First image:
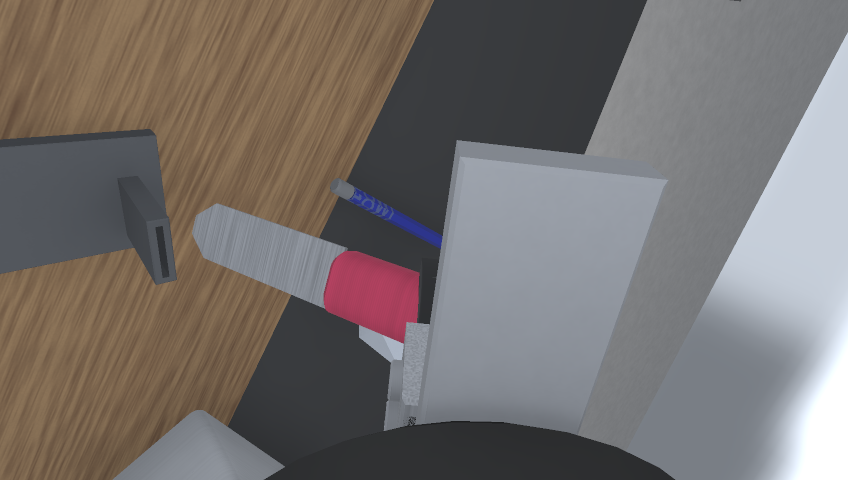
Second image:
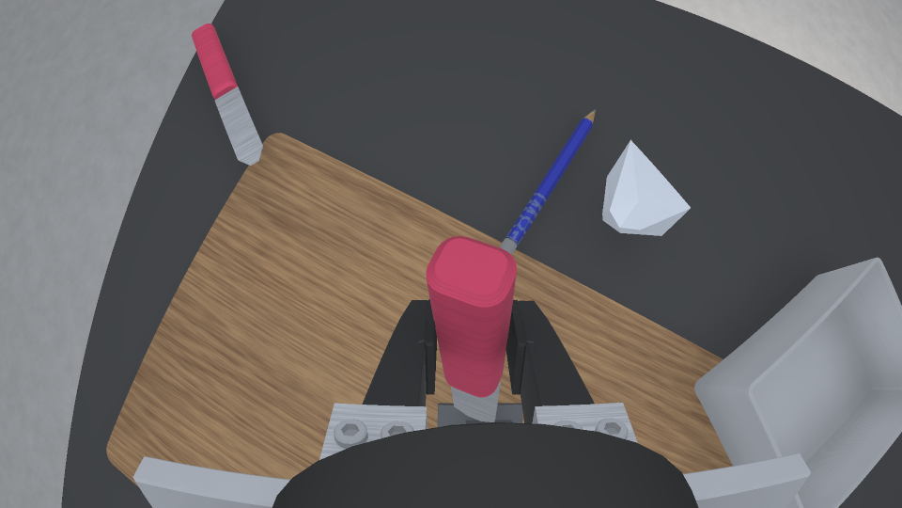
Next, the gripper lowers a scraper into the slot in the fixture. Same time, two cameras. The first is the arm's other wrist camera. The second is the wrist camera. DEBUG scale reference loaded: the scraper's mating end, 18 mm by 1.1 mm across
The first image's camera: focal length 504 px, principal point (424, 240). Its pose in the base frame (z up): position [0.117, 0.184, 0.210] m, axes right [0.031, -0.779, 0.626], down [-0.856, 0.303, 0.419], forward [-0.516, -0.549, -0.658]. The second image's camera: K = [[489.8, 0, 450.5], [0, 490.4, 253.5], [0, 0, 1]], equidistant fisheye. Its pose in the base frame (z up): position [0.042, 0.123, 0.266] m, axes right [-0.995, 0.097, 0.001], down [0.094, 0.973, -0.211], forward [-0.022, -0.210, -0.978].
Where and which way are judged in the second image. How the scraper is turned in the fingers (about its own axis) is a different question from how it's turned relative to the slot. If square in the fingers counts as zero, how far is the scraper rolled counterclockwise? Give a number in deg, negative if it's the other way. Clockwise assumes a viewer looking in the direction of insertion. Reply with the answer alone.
-23
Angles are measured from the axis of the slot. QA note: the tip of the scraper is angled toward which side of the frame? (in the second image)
Right
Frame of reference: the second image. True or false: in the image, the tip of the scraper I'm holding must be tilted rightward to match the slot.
False
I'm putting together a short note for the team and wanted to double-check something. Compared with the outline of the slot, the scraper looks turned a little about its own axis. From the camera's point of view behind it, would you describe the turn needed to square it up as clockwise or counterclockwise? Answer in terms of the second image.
Counterclockwise
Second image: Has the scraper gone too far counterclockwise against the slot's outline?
No
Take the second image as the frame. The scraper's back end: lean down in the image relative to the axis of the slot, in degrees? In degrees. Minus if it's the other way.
-21
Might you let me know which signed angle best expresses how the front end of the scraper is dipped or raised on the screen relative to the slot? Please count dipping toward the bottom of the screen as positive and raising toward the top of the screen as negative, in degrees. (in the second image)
+21°
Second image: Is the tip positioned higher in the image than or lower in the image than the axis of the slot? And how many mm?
10 mm higher
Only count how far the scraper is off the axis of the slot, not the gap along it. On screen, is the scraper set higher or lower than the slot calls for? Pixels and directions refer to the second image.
higher
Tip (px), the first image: (194, 224)
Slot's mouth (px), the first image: (162, 252)
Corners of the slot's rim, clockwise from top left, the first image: (155, 227), (162, 225), (169, 276), (162, 278)
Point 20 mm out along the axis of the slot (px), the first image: (181, 281)
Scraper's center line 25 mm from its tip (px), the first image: (249, 245)
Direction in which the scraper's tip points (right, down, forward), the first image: [-0.86, -0.27, 0.42]
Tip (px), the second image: (474, 418)
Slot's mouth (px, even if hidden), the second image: (495, 439)
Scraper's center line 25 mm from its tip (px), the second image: (474, 402)
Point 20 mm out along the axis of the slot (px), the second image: (500, 447)
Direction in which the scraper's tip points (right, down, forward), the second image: [0.05, 0.54, 0.84]
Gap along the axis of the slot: 3 mm
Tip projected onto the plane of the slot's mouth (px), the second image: (474, 417)
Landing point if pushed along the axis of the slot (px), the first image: (191, 220)
